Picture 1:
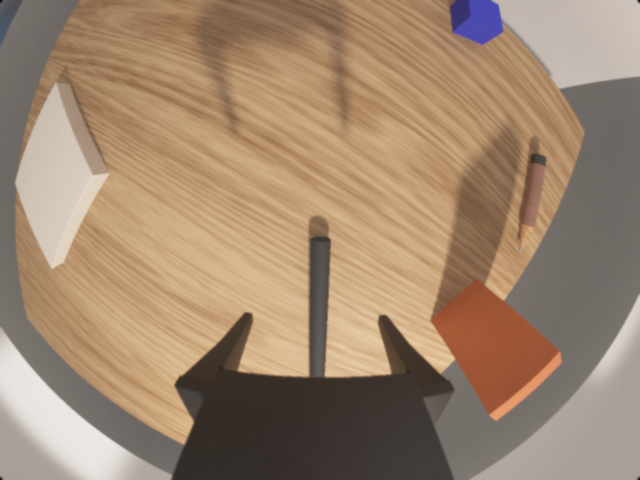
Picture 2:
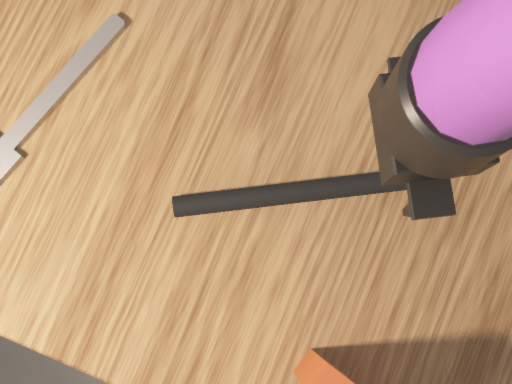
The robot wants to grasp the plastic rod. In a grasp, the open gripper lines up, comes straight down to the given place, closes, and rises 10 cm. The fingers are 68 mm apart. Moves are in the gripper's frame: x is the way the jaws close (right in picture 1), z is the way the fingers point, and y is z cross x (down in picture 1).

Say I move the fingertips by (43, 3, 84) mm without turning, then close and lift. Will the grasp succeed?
No.

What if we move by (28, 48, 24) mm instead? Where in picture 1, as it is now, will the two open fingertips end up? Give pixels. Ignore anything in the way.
(306, 353) and (398, 351)

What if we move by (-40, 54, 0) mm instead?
(207, 373) and (304, 384)
